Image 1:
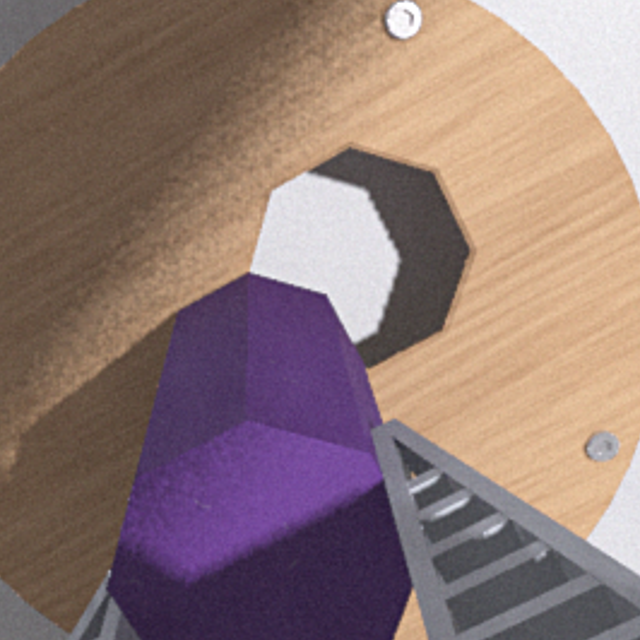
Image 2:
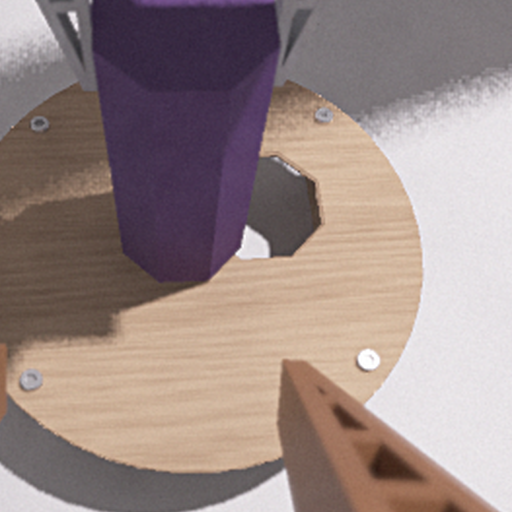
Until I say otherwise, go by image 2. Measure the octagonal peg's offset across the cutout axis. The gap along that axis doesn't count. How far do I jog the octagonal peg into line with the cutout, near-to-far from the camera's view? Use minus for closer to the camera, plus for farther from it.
+14.6 mm

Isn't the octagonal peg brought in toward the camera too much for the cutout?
Yes

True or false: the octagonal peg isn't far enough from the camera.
True

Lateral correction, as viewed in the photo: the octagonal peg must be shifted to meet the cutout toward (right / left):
Right

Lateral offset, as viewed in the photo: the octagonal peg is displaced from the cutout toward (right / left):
Left
